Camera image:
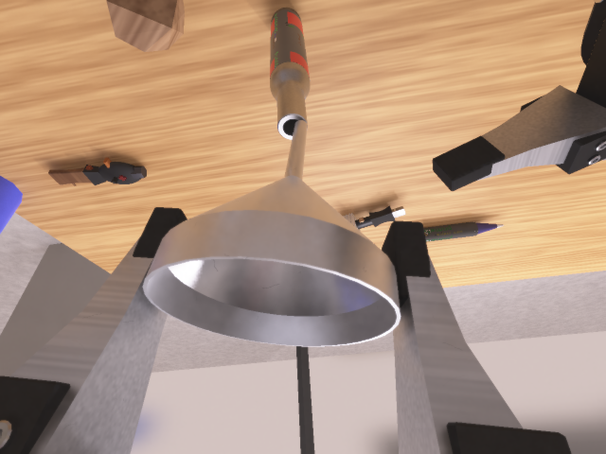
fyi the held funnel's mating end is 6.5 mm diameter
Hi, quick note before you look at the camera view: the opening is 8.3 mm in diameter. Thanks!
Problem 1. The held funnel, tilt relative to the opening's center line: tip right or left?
Right
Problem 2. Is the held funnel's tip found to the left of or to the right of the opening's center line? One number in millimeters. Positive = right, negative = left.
3.6
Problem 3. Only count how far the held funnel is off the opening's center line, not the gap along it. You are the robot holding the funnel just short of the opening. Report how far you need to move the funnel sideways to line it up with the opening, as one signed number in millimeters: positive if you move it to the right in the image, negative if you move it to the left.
-3.6 mm
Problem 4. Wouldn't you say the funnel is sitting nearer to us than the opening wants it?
Yes
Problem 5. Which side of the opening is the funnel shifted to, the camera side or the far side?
The camera side, 1.3 mm.
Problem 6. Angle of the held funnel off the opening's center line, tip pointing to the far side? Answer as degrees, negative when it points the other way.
0
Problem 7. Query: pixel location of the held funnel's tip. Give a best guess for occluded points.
(301, 125)
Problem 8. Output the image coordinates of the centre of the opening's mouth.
(292, 127)
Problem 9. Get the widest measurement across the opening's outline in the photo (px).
20 px
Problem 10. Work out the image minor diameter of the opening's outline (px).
17 px
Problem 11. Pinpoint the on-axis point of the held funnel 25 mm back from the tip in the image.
(294, 167)
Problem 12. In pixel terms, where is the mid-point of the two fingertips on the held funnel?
(286, 229)
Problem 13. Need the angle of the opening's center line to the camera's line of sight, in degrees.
35 degrees
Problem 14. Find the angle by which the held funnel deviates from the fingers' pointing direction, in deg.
0 degrees
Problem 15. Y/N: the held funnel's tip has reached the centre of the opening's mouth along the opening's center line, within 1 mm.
Yes
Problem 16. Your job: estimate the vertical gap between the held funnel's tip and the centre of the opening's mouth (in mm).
0.9 mm
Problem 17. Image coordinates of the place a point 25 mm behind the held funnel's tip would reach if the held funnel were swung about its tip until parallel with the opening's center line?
(304, 167)
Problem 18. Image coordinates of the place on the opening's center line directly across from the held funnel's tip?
(292, 128)
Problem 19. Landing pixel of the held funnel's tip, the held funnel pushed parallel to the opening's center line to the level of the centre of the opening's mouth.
(301, 124)
